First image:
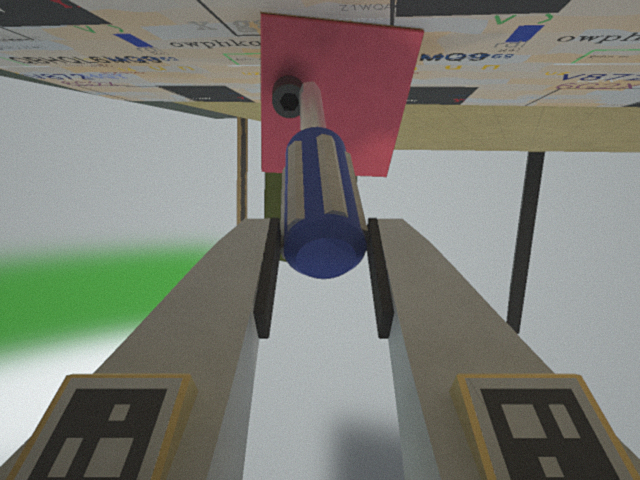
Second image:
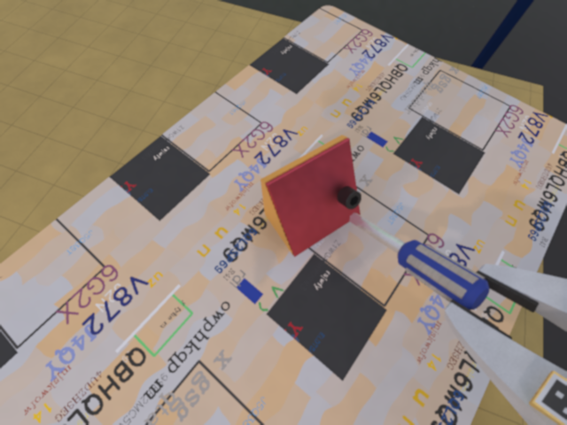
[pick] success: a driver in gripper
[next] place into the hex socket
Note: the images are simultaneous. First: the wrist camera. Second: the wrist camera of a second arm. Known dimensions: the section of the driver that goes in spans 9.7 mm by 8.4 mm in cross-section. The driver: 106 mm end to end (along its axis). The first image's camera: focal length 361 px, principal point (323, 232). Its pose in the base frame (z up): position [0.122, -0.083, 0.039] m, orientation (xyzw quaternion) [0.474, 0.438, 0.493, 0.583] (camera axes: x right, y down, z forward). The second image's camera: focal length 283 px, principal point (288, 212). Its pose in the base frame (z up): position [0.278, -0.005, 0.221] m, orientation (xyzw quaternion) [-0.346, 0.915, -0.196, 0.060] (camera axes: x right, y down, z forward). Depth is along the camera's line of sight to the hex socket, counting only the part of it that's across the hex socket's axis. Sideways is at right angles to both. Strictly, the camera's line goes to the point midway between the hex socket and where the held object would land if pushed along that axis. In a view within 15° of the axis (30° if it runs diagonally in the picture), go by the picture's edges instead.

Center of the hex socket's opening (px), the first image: (289, 102)
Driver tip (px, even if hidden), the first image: (309, 90)
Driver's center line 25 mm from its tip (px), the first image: (312, 114)
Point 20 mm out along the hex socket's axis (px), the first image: (290, 119)
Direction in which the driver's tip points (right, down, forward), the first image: [-0.07, -0.68, 0.73]
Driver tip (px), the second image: (353, 217)
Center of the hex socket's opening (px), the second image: (354, 200)
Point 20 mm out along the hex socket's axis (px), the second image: (370, 211)
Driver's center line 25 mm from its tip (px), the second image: (374, 231)
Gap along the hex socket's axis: 7.2 mm
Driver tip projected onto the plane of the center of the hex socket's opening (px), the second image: (347, 213)
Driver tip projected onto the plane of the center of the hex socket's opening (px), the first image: (308, 85)
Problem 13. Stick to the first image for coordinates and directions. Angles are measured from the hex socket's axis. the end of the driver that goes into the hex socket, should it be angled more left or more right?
left
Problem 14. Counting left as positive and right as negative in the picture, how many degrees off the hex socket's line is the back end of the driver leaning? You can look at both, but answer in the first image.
1.7°
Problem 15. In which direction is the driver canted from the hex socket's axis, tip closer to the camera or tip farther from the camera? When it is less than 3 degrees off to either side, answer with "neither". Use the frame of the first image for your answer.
neither
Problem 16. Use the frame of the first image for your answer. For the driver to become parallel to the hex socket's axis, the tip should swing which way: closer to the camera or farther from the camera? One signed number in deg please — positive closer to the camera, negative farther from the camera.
-1.2
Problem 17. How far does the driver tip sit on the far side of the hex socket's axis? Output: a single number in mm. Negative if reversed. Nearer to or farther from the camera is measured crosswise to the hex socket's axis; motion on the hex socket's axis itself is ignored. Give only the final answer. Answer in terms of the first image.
-6.9
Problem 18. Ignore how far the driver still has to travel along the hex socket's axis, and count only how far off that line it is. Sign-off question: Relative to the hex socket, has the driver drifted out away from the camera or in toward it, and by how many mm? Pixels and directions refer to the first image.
In toward the camera, 6.9 mm
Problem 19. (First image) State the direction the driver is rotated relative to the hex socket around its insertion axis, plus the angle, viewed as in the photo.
counterclockwise, 12.5°
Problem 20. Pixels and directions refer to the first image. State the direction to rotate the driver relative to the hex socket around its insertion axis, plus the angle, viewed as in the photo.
clockwise, 12.5°
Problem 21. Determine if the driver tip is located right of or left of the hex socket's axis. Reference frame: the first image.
Right
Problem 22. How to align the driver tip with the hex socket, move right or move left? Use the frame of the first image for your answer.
Left
